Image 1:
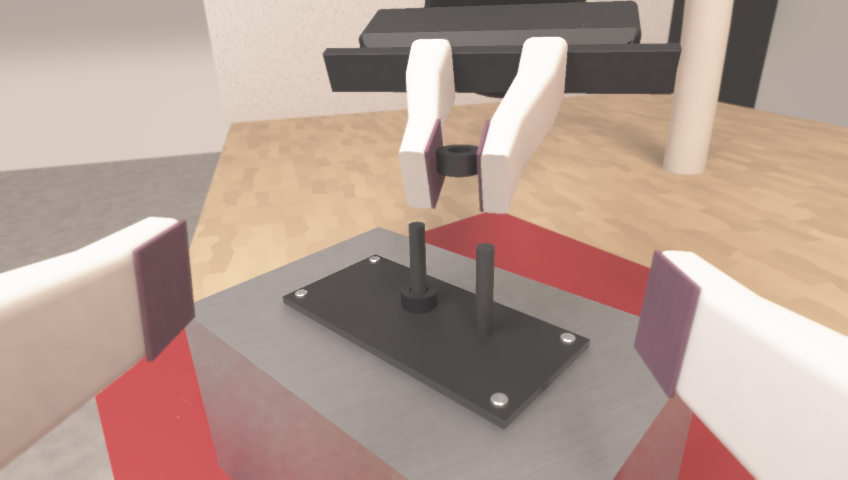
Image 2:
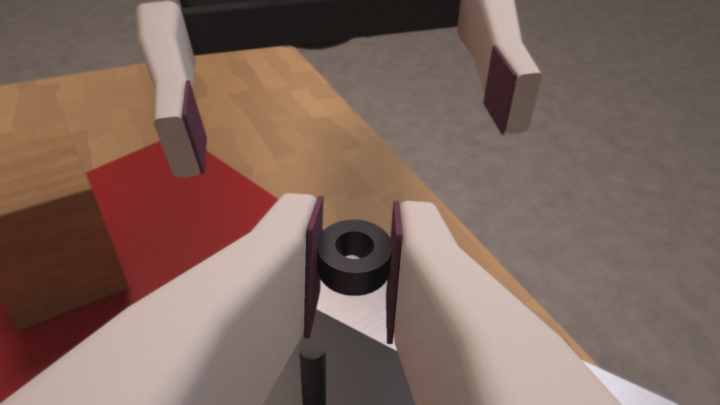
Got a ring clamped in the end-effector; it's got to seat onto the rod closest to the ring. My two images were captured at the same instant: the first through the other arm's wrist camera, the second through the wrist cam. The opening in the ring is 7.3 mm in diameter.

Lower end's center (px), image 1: (459, 170)
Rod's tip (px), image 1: (485, 246)
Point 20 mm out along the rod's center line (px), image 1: (486, 188)
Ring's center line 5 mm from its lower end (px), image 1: (459, 155)
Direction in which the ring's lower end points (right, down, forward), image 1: [0.03, 0.92, 0.40]
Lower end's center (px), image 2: (353, 268)
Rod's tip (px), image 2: (312, 347)
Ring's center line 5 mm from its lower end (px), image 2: (354, 250)
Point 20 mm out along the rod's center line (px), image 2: (310, 289)
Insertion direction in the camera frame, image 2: [-0.04, 0.77, 0.64]
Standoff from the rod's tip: 25.6 mm
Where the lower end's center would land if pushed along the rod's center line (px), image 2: (350, 345)
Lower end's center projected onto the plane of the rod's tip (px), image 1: (459, 246)

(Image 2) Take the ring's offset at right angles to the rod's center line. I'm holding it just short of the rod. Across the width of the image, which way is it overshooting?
To the right.
